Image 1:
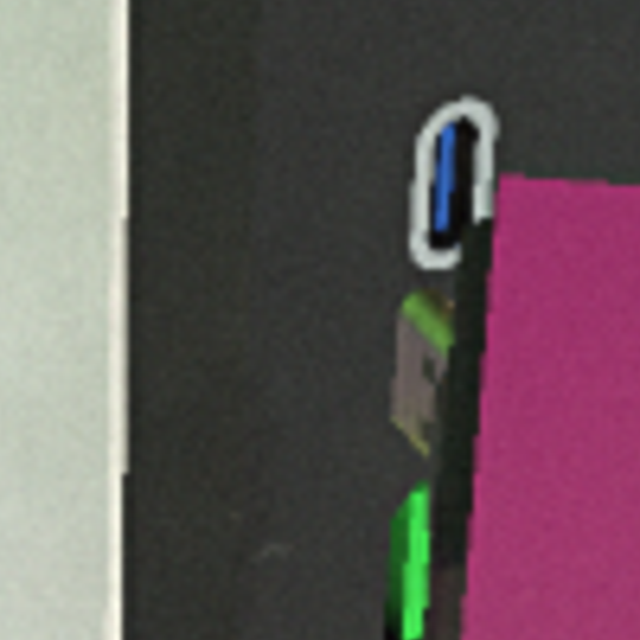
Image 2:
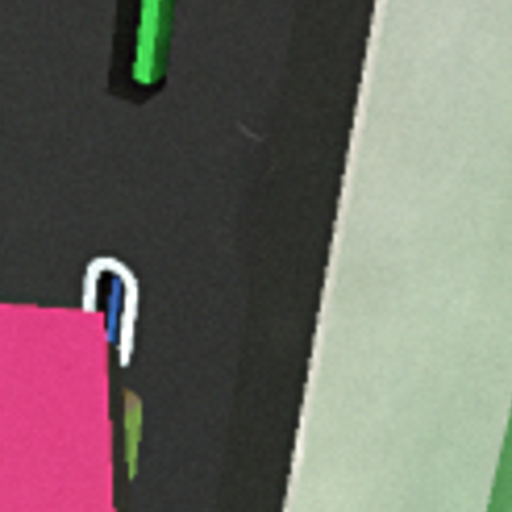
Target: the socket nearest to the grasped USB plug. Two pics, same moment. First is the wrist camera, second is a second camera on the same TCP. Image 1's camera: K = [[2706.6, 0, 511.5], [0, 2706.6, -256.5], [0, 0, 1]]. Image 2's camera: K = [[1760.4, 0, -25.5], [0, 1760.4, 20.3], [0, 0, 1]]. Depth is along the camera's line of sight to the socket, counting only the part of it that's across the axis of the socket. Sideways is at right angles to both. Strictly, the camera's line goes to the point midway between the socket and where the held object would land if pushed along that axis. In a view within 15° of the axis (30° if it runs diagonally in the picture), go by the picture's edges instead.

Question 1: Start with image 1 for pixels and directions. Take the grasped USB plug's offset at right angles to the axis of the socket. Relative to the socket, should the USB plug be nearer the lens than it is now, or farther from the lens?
Farther
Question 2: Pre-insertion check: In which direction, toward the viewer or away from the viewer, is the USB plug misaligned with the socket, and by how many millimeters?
Toward the viewer, 6 mm
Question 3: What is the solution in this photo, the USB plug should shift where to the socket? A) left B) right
B
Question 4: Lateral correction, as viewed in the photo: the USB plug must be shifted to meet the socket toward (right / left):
Right
